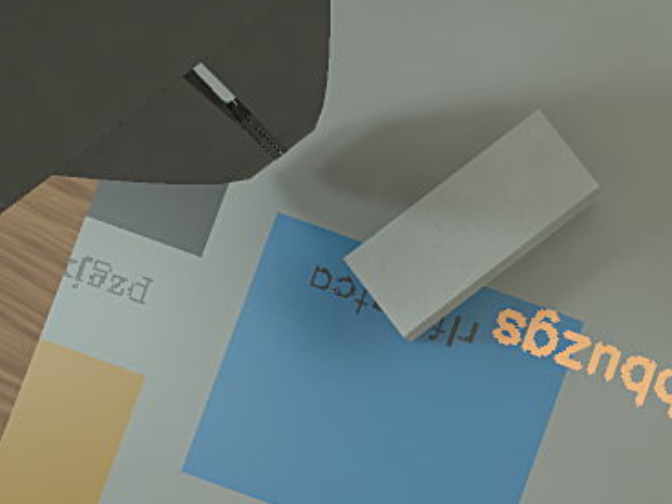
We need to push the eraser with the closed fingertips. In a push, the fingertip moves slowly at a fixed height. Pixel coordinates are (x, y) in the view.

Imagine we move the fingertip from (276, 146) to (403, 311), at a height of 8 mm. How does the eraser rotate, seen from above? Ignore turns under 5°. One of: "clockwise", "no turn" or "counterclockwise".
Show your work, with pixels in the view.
In the view, it goes mostly down.
The center of mass is at (473, 228).
The push's line passes left of the center of mass.
Pushing down, left of the center of mass, turns it counterclockwise.
Answer: counterclockwise
